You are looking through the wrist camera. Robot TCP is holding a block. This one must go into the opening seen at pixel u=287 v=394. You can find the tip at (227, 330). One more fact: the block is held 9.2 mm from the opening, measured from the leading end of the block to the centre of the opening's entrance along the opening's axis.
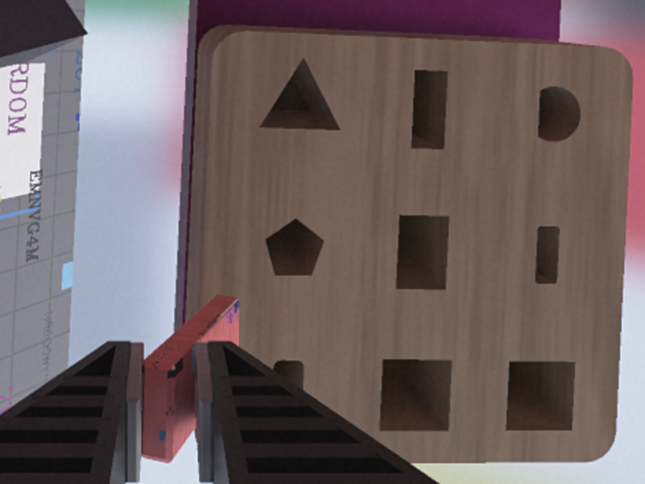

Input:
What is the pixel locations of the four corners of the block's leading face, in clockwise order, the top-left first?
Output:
(219, 298), (236, 300), (235, 362), (218, 360)
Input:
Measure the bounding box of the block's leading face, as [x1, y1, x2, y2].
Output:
[218, 298, 236, 362]
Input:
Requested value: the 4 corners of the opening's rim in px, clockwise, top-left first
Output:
(273, 360), (304, 360), (301, 429), (270, 429)
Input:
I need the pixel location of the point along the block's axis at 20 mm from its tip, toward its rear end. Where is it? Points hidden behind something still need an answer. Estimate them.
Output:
(200, 360)
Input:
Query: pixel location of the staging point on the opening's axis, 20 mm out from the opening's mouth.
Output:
(311, 454)
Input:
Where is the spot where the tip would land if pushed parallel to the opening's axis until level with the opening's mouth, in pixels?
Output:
(221, 310)
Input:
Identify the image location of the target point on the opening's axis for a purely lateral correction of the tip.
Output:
(297, 419)
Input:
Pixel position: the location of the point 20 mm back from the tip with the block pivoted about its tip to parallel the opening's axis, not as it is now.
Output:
(243, 384)
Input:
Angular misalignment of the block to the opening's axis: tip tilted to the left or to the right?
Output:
Right
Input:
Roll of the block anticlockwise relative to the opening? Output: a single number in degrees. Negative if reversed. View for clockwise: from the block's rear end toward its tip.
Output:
3
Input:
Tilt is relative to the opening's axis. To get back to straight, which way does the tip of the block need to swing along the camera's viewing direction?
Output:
Toward the camera
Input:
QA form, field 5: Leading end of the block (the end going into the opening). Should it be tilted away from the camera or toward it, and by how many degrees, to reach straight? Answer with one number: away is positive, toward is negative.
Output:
-19°
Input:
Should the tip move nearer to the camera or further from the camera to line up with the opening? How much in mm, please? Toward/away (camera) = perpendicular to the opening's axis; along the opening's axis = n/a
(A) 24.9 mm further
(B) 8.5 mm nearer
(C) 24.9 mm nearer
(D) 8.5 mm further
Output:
A
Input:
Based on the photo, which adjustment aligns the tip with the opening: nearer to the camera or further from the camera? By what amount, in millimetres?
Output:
Further, 24.9 mm
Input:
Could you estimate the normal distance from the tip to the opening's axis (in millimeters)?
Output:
26.1 mm
